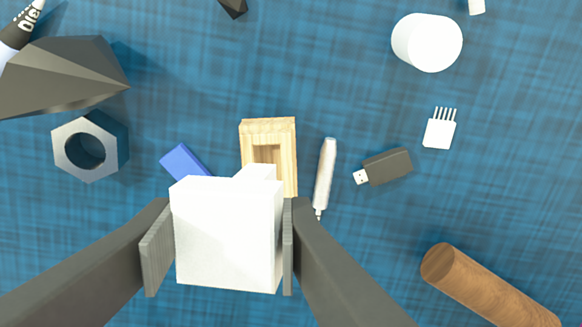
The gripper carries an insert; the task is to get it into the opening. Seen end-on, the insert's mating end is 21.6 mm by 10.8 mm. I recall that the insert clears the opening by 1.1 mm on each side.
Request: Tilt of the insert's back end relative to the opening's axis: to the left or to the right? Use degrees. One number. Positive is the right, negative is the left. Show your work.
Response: Tip at (262, 190)
30 mm back along its center line: (238, 221)
If it were straight, that would be at (257, 222)
The difference has a component of 19.0 px to the left
At about 3.15 px/mm, that's 19.0 / 3.15 = 6.0 mm
Its back end leans asin(6.0 / 30) = 12° that way, so its tip points to the right
Answer: -12

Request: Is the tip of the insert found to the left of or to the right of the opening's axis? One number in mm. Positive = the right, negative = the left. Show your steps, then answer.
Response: Tip at (262, 190), opening at (267, 169)
Gap along the axis ≈ 37.7 mm
Pushed straight in, it lands at (267, 163)
Its miss has a component of 1.7 px to the left
Scale that way ≈ 2.08 px/mm
Offset = 1.7 / 2.08 = 0.8 mm
Answer: -0.8

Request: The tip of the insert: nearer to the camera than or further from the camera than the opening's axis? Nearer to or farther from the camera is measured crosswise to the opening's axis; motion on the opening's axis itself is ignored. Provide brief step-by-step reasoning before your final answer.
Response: Tip at (262, 190), opening at (267, 169)
Gap along the axis ≈ 37.7 mm
Pushed straight in, it lands at (267, 163)
Its miss has a component of 5.7 px nearer to the camera
Scale that way ≈ 1.99 px/mm
Offset = 5.7 / 1.99 = 2.9 mm
Answer: nearer

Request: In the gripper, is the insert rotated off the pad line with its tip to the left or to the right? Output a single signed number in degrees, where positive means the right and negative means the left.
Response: 12

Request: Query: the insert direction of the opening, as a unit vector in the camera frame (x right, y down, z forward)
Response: [-0.01, -0.28, 0.96]

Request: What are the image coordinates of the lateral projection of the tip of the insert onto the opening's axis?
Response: (263, 197)
